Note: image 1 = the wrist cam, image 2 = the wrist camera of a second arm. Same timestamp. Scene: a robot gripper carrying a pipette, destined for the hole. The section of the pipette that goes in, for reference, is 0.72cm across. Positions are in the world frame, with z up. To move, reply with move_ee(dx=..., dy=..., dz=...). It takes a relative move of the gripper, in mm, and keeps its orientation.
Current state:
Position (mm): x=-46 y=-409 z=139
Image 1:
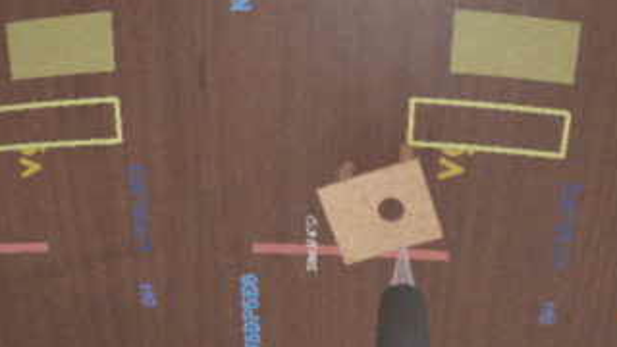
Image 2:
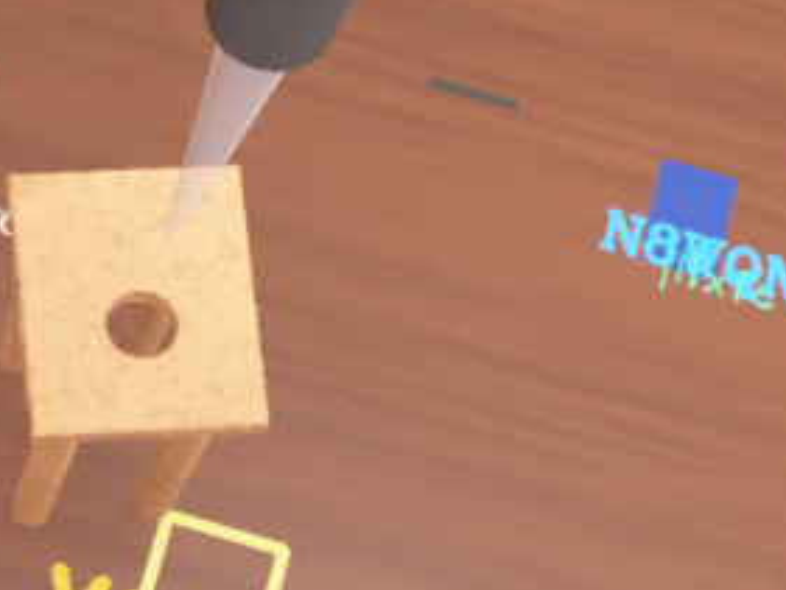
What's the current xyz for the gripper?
x=-46 y=-409 z=139
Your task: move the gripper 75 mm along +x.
move_ee(dx=75, dy=0, dz=0)
